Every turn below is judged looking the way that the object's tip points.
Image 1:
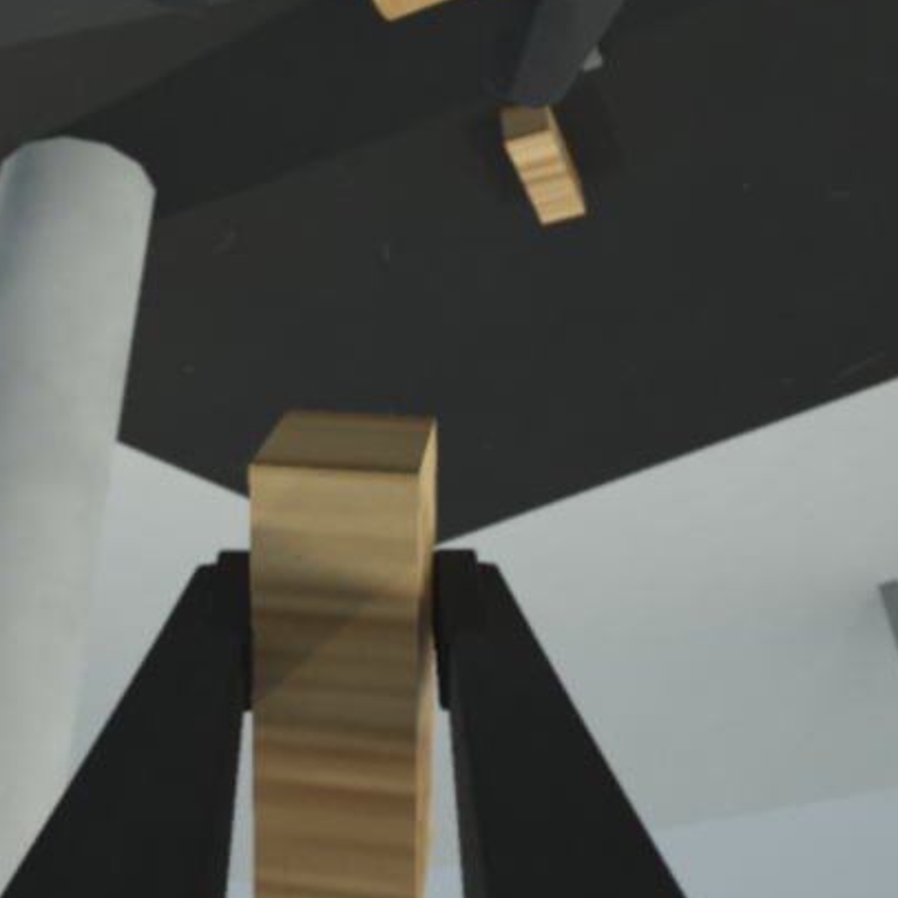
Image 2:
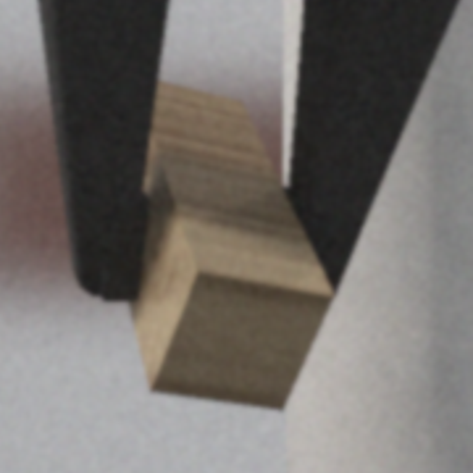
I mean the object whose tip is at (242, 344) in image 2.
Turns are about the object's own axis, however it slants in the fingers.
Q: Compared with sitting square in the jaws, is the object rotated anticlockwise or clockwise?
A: Anticlockwise
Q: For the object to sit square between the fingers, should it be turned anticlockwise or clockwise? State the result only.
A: Clockwise
